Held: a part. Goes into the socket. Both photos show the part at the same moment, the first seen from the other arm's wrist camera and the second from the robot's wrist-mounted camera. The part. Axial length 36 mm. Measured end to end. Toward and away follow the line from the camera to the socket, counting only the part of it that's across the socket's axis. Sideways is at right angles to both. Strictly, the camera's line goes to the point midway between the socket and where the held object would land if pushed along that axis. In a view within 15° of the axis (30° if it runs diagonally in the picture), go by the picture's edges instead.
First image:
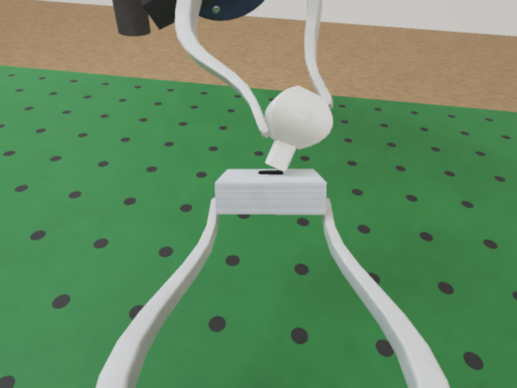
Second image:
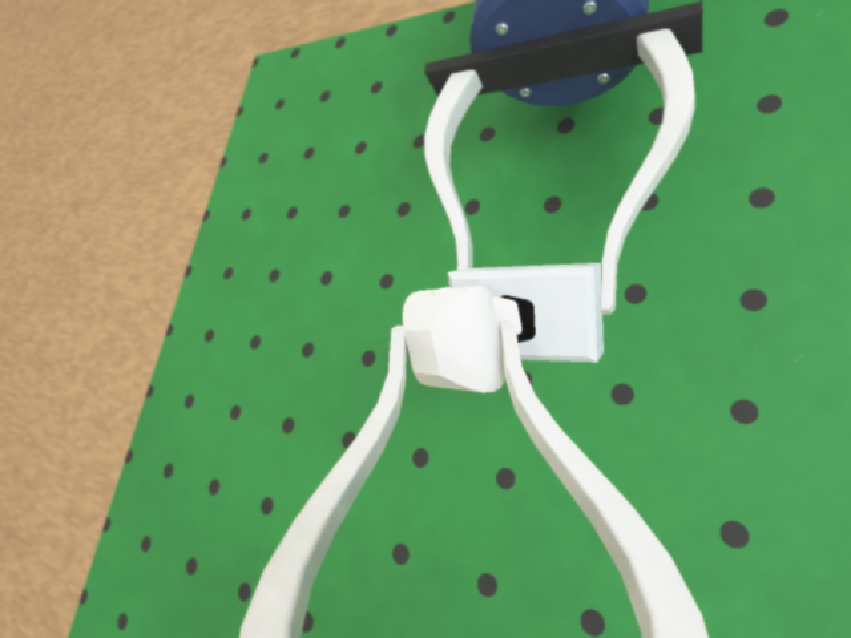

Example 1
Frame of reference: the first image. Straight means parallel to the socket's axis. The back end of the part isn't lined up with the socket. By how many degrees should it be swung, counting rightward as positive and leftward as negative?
-23.9°
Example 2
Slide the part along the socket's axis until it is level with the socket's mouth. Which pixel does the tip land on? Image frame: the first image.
(274, 172)
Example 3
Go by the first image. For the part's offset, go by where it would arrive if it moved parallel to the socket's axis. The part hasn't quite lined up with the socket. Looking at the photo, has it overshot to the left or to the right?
It has overshot to the right.
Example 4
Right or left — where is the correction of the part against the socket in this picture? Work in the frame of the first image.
Left
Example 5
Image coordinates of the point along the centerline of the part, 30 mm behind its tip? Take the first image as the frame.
(301, 106)
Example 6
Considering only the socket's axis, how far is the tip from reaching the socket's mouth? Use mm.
2.6 mm
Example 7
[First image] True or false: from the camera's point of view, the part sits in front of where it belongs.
True
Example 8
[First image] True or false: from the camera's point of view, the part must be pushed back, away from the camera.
True
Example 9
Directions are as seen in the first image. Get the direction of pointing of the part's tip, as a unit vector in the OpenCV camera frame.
[-0.40, 0.91, 0.08]
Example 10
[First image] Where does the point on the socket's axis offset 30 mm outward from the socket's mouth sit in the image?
(270, 106)
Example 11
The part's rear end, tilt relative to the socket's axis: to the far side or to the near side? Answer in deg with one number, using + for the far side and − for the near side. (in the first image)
6.8
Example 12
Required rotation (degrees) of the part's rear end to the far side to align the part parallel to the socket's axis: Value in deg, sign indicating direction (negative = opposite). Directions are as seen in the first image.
-6.8
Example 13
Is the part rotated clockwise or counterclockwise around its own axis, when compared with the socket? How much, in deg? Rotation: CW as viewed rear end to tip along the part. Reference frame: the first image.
Counterclockwise, 6.4°
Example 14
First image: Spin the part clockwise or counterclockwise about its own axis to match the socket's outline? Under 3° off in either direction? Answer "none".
Clockwise
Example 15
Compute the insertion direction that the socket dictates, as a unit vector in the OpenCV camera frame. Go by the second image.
[0.43, -0.16, 0.89]
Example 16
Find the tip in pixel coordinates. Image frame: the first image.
(274, 167)
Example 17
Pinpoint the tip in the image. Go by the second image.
(508, 317)
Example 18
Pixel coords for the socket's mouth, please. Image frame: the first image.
(270, 172)
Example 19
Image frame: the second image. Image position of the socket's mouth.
(516, 320)
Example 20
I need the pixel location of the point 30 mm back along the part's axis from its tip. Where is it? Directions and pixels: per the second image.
(439, 344)
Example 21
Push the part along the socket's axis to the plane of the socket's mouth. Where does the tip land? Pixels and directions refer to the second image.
(511, 315)
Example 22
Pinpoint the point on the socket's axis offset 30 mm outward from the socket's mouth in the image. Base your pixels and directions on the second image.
(485, 339)
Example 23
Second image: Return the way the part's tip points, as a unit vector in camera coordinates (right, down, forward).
[0.75, -0.25, 0.62]
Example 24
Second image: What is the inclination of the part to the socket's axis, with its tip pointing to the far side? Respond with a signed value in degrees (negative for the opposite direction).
-24.0
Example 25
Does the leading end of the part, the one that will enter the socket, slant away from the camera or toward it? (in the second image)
toward
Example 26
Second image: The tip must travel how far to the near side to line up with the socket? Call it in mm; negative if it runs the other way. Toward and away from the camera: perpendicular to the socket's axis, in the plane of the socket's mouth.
0.9
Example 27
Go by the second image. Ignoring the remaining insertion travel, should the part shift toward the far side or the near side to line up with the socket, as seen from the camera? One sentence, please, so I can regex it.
It should shift toward the near side.
